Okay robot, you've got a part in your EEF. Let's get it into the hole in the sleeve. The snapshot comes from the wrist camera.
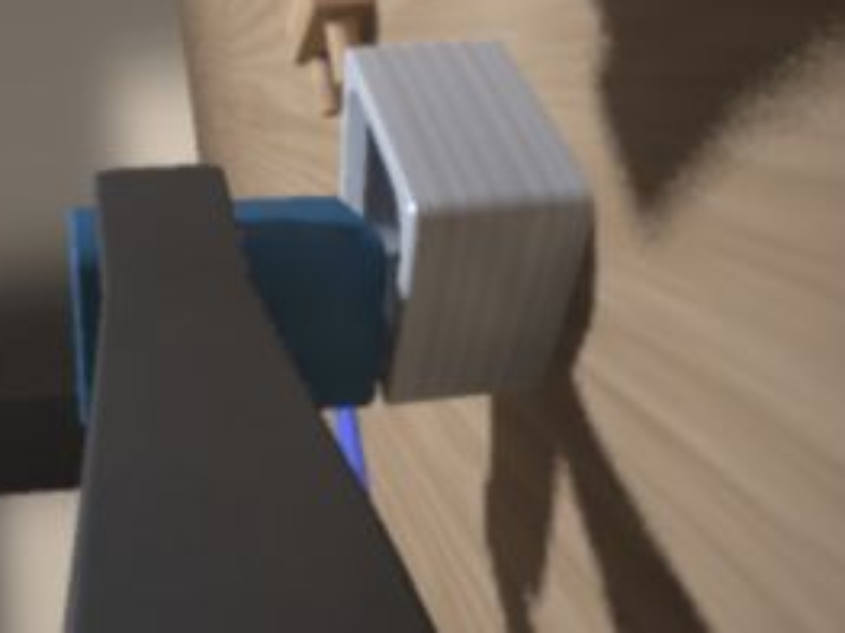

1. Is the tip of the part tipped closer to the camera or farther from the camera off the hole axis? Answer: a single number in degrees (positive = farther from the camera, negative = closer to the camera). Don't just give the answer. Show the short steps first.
If it were straight, the part would be seen about 80° from end-on
It's seen about 73° from end-on
Its back end leans 80 - 73 = 7° closer to the camera, so its tip points farther from the camera
Answer: 7
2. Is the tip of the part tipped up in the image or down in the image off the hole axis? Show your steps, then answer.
Tip at [356, 297]
30 mm back along its center line: [92, 311]
If it were straight, that would be at [95, 324]
The difference has a component of 13.9 px up in the image
At about 8.92 px/mm, that's 13.9 / 8.92 = 1.6 mm
Its back end leans asin(1.6 / 30) = 3° that way, so its tip points down in the image
Answer: down
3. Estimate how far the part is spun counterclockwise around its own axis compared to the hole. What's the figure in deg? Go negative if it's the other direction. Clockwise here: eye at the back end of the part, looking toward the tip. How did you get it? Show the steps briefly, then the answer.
Across its tip, its midline runs from [351, 373] to [359, 215]
Matched to the hole, that would run from [342, 351] to [371, 234]
So it's rolled about 26° counterclockwise
Answer: 26
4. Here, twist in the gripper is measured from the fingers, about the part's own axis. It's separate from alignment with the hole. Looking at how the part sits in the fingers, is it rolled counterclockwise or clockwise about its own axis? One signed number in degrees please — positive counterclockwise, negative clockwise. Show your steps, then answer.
Across its tip, its midline runs from [351, 373] to [359, 215]
Square in the fingers, that would run from [342, 351] to [371, 234]
So it's rolled about 26° counterclockwise
Answer: 26
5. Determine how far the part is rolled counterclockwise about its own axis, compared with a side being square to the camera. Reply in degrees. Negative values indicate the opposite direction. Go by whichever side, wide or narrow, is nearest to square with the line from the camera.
-21
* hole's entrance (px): [368, 226]
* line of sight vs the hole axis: 78°
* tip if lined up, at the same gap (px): [353, 228]
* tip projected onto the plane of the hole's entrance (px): [370, 295]
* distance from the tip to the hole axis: 8.3 mm
